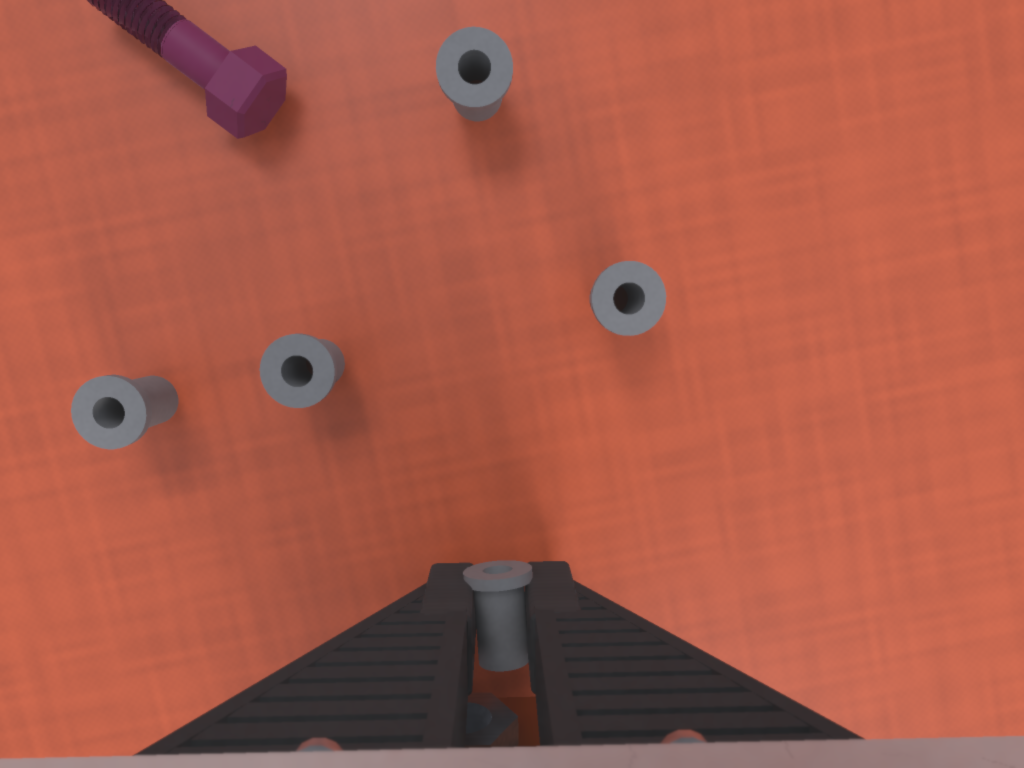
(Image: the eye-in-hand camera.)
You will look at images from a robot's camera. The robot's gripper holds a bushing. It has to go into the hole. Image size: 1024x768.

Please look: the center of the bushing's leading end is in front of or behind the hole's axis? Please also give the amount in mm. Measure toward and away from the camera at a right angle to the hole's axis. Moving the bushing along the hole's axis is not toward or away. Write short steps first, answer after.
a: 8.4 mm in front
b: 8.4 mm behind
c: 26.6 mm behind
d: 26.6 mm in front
Leading end at (504, 660), hole at (463, 717)
Gap along the axis ≈ 5.4 mm
Pushed straight in, it lands at (504, 690)
Its miss has a component of 26.0 px away from the viewer
Scale that way ≈ 3.1 px/mm
Offset = 26.0 / 3.1 = 8.4 mm
=> b
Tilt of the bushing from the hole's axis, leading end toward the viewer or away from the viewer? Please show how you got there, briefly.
Leading end at (504, 660)
10 mm back along its center line: (500, 604)
If it were straight, that would be at (503, 606)
The difference has a component of 2.0 px away from the viewer
At about 2.3 px/mm, that's 2.0 / 2.3 = 0.9 mm
Its rear end leans asin(0.9 / 10) = 5° that way, so its leading end points toward the viewer
=> toward
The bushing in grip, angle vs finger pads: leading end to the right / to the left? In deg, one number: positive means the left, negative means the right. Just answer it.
-3
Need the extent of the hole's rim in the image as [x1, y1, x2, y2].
[434, 702, 491, 733]
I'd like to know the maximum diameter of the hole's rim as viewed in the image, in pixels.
57
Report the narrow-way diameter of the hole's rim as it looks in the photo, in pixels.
31
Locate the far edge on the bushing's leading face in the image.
(503, 651)
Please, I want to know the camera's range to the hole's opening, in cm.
13.6 cm
